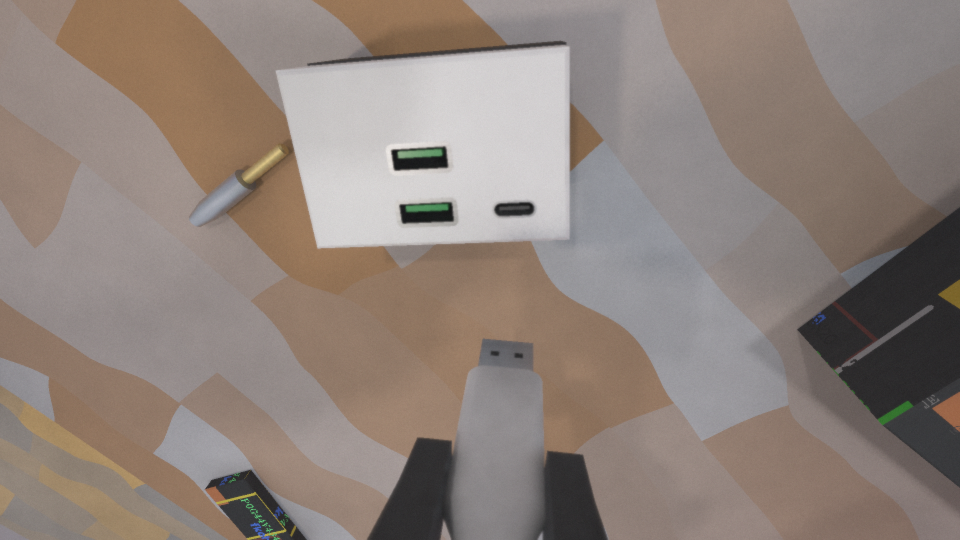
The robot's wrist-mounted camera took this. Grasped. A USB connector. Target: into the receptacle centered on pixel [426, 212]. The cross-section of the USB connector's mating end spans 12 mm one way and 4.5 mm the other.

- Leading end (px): (507, 348)
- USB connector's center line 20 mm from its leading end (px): (502, 406)
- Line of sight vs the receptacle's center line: 22°
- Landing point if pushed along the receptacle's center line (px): (508, 330)
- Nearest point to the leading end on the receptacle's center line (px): (419, 224)
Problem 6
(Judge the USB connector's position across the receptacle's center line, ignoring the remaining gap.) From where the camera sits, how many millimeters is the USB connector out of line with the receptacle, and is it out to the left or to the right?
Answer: 25.9 mm, to the right
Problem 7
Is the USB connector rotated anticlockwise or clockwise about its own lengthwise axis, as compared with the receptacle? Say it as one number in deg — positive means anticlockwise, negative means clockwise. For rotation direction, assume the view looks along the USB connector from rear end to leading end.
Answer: -7
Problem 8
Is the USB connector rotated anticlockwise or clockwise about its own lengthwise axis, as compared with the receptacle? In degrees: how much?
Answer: 7° clockwise
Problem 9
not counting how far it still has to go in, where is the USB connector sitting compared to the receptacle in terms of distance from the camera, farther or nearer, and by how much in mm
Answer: farther, 24.8 mm
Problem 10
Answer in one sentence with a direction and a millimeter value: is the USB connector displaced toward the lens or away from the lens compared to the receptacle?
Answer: It is displaced 24.8 mm away from the lens.
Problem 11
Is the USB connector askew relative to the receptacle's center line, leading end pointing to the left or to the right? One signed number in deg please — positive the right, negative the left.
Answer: 0
